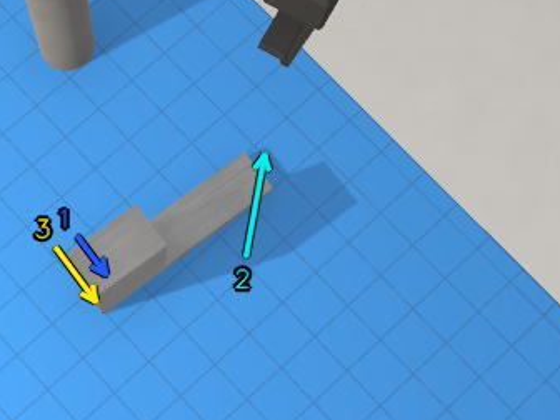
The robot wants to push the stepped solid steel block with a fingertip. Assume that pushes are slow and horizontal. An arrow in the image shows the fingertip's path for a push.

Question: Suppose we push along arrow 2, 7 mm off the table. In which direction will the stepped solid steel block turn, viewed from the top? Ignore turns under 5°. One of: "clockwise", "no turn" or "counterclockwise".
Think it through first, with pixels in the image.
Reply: The push goes from (246, 255) to (264, 155).
In the image, it goes mostly up.
The center of mass is at (136, 251). Projected to the push's height, it's at (136, 259).
The push's line passes right of the center of mass.
Pushing up, right of the center of mass, turns it counterclockwise.
Answer: counterclockwise
